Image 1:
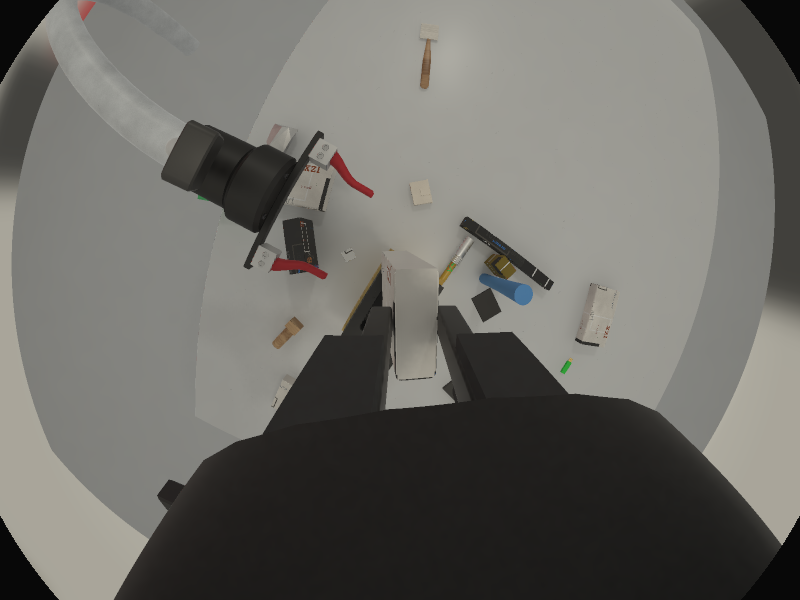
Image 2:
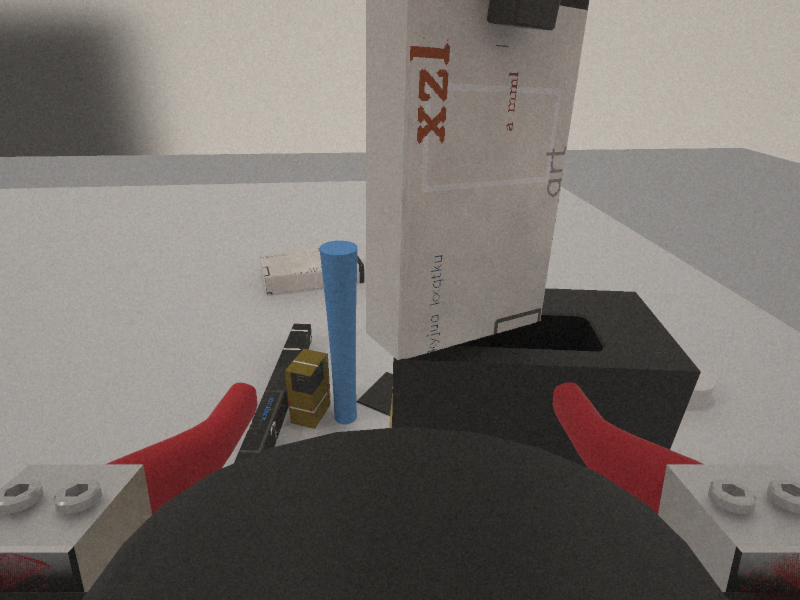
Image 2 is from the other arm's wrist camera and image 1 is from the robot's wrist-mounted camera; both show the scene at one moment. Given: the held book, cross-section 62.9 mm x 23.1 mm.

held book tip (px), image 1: [395, 286]
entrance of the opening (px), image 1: [388, 306]
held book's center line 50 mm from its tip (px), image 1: [402, 301]
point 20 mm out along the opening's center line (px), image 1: [387, 311]
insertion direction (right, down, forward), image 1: [-0.04, -0.20, 0.98]
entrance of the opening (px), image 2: [508, 328]
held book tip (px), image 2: [457, 326]
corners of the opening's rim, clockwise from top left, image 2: [421, 308], [586, 315], [606, 350], [421, 343]
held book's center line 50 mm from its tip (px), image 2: [469, 184]
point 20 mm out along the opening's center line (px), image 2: [515, 279]
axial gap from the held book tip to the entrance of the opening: 3 mm
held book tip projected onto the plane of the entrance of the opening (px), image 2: [457, 332]
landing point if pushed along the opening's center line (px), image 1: [395, 286]
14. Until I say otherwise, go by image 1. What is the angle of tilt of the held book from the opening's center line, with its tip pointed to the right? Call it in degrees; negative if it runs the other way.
-5
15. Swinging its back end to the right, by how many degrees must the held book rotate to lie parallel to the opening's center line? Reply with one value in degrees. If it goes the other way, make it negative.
-5
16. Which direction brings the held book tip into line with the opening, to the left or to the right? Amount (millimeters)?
left, 6 mm
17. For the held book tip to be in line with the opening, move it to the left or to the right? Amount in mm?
left, 6 mm
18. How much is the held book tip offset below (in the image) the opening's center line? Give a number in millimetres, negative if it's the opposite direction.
-19
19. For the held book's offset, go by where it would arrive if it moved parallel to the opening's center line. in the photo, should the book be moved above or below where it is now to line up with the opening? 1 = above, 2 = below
2
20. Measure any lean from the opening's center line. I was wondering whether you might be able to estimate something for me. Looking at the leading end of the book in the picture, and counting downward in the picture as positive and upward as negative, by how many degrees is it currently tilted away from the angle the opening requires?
-3°
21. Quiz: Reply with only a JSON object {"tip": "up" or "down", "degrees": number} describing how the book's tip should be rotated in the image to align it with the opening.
{"tip": "down", "degrees": 3}
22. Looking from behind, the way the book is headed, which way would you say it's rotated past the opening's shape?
Counterclockwise.
